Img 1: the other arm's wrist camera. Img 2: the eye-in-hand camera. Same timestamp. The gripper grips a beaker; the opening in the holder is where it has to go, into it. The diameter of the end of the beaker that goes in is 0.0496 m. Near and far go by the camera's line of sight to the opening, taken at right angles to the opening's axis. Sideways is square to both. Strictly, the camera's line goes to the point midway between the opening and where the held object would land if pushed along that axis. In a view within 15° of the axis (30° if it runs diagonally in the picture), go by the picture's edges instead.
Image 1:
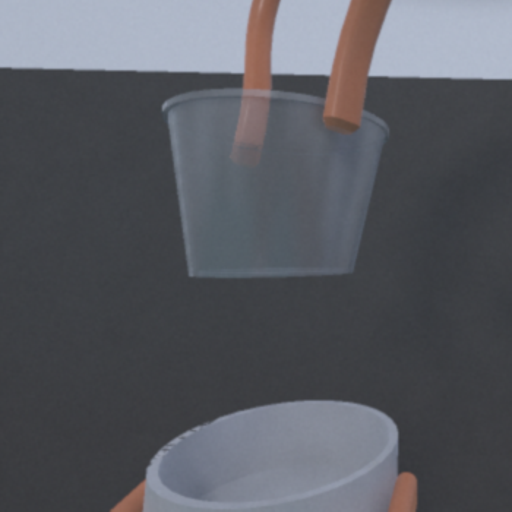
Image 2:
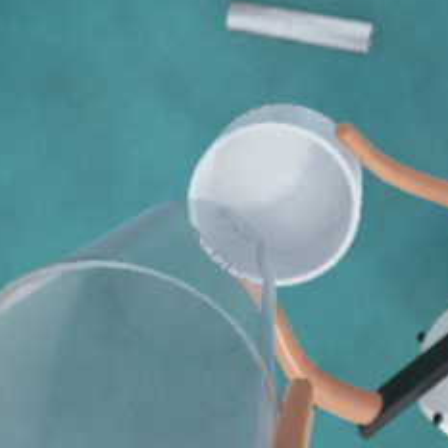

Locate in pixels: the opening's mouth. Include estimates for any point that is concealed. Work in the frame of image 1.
(284, 440)
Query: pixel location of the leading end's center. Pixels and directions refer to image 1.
(276, 273)
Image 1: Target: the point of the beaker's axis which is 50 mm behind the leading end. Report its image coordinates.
(285, 128)
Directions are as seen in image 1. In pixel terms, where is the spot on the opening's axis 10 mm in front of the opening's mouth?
(286, 404)
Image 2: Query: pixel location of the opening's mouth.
(273, 205)
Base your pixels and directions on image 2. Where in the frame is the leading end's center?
(193, 277)
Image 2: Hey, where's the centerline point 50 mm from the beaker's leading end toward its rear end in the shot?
(111, 419)
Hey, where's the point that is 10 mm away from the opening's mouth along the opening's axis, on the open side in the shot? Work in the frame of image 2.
(268, 219)
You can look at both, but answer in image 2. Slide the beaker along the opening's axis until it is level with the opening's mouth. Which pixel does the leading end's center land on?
(234, 202)
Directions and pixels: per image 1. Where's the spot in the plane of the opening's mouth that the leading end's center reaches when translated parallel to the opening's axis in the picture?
(266, 424)
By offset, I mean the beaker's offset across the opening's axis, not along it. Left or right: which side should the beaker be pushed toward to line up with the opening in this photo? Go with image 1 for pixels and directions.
right
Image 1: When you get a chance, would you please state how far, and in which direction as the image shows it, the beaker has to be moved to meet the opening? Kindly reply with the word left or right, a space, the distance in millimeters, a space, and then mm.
right 5.3 mm
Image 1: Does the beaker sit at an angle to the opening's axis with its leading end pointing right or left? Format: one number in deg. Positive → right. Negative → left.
0
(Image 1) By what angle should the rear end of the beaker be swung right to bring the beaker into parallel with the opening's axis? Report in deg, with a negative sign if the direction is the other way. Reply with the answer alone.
0
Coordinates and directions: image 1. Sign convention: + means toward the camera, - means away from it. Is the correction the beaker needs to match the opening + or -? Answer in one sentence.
The correction is +.
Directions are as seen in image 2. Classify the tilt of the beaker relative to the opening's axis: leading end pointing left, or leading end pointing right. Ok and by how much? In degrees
right, 1 deg
